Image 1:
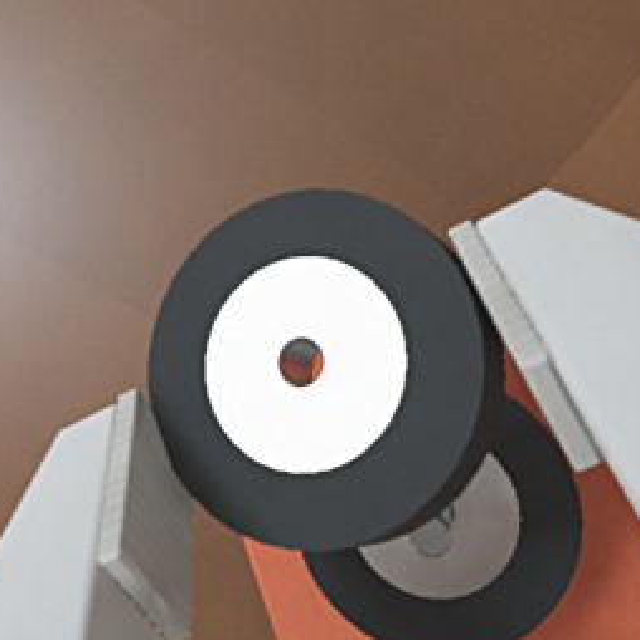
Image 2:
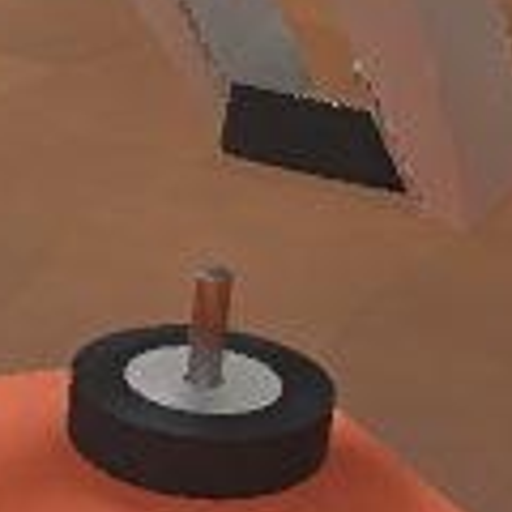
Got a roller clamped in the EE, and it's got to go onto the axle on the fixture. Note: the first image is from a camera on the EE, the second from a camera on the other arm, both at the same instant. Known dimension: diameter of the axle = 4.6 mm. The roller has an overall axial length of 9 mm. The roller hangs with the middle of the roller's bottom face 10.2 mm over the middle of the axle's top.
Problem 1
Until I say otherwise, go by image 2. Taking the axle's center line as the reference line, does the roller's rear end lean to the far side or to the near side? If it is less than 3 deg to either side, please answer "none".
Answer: Far side
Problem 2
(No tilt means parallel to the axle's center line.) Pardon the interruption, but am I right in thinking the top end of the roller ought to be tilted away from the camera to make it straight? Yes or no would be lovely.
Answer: No
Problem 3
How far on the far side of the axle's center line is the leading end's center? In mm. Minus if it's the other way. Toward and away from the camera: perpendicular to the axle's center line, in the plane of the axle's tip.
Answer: +13
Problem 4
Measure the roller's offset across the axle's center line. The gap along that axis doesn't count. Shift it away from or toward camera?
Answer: Toward
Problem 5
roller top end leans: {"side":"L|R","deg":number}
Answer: {"side":"R","deg":4}
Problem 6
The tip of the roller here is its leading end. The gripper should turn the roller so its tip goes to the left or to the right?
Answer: So the tip goes to the right.
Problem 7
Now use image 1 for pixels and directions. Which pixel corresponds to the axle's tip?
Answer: (430, 536)
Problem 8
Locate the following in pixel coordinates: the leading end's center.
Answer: (335, 372)
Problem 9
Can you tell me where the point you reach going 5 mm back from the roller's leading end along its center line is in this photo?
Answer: (317, 366)
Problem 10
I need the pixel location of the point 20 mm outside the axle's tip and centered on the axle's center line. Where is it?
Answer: (427, 579)
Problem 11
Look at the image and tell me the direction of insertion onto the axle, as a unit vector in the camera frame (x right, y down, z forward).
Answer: [0.25, 0.11, 0.96]
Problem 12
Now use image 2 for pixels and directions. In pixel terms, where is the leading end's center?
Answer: (349, 178)
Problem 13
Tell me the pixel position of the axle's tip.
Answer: (215, 272)
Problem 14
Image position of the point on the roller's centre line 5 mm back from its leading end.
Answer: (356, 139)
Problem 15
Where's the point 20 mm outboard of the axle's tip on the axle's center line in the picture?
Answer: (231, 120)
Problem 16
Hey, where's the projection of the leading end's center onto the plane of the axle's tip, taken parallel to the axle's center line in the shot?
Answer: (339, 252)
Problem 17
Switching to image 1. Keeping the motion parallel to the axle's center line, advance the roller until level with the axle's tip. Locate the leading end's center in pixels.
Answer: (345, 369)
